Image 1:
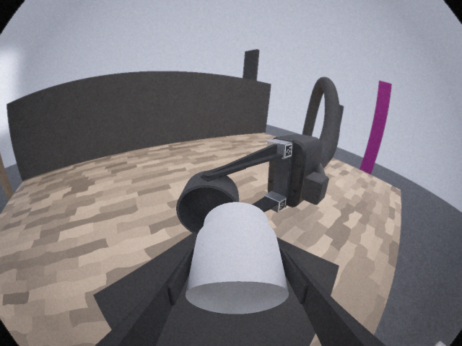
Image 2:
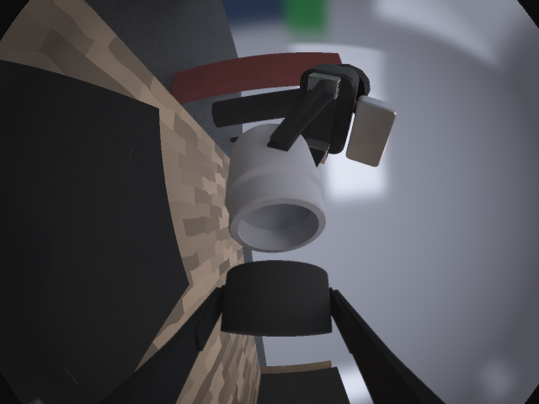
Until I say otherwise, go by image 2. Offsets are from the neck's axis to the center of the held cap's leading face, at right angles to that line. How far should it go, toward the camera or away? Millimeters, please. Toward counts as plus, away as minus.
+23.1 mm
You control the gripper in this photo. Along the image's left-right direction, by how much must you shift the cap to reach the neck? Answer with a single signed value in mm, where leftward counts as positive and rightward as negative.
-3.3 mm
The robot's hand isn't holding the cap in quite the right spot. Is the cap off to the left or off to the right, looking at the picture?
It's off to the left.
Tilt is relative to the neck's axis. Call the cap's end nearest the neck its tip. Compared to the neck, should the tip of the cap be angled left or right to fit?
Left.
